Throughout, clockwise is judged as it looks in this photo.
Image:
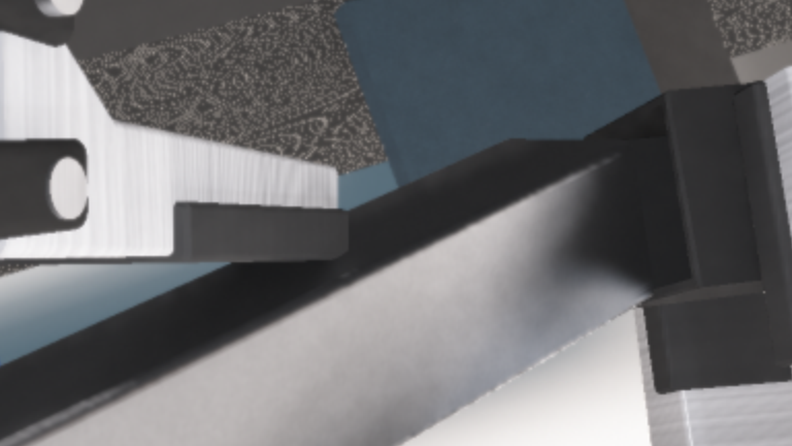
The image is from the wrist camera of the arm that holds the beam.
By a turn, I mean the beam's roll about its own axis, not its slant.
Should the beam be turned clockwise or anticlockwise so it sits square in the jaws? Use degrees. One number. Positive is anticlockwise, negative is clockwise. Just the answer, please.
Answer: 4.9
